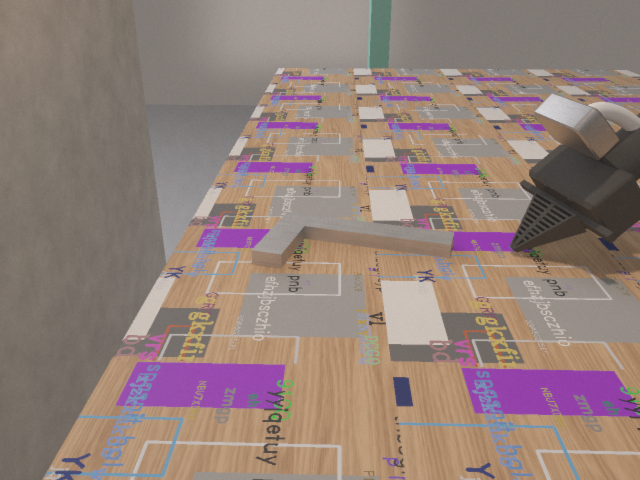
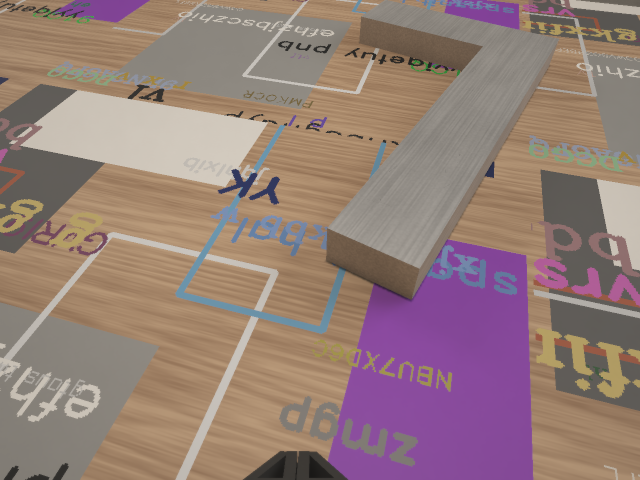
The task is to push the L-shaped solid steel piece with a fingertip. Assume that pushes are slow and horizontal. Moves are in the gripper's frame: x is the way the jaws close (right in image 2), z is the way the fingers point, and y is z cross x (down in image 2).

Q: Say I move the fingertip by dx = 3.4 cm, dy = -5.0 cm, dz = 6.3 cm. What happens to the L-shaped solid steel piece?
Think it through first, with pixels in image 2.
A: The push goes from (298, 462) to (413, 195).
In image 2, it goes mostly up.
The center of mass is at (454, 94).
The push's line passes through the center of mass.
Pushing up, through the center of mass, slides it with almost no turn.
Answer: It slides along with almost no turn.

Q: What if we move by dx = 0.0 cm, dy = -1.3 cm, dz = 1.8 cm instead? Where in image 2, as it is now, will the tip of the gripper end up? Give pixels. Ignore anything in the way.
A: (301, 364)
